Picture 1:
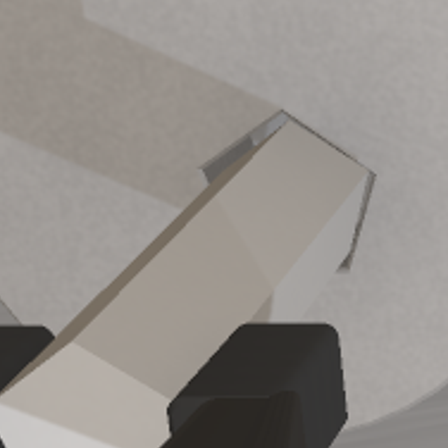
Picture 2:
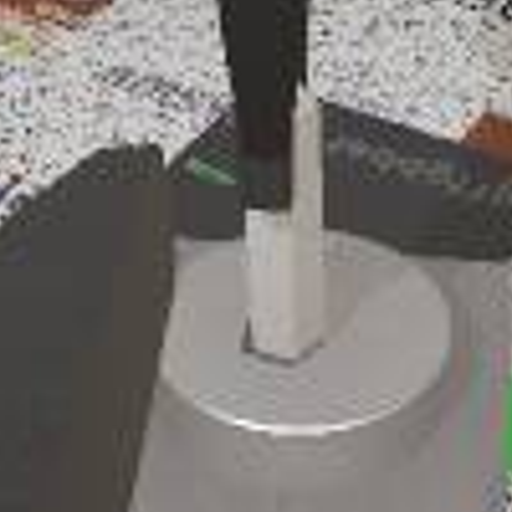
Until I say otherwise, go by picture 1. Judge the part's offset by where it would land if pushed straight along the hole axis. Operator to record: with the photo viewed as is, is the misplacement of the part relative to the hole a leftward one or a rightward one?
Rightward

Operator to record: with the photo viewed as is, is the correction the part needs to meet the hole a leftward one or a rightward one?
Leftward

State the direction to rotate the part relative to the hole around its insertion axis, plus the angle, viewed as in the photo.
clockwise, 2°

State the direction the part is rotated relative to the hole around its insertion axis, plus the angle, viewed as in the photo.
counterclockwise, 2°

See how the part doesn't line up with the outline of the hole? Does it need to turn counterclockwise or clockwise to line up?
clockwise

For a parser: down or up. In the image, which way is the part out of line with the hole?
up

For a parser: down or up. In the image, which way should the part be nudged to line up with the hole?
down

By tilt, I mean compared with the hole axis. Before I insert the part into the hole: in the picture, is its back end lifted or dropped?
Dropped
